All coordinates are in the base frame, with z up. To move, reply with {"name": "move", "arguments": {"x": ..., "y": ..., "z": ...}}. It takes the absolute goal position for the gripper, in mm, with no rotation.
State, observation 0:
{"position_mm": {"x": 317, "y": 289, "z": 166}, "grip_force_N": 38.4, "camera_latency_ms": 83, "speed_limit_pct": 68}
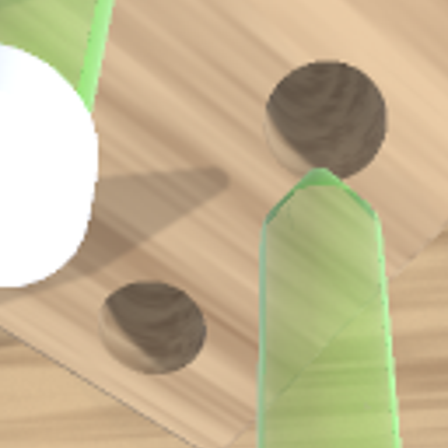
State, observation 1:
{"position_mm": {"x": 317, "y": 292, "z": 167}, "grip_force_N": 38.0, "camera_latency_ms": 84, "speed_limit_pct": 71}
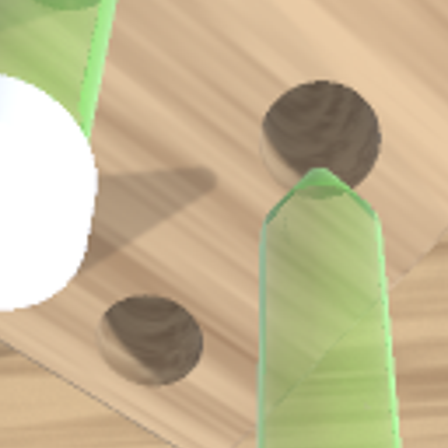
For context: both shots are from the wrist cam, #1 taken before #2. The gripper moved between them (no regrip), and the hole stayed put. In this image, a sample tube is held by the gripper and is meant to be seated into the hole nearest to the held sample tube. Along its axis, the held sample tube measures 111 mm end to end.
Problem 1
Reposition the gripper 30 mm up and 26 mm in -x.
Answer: {"name": "move", "arguments": {"x": 291, "y": 292, "z": 197}}
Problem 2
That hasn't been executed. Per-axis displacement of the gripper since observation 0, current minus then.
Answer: {"x": 0, "y": 3, "z": 1}
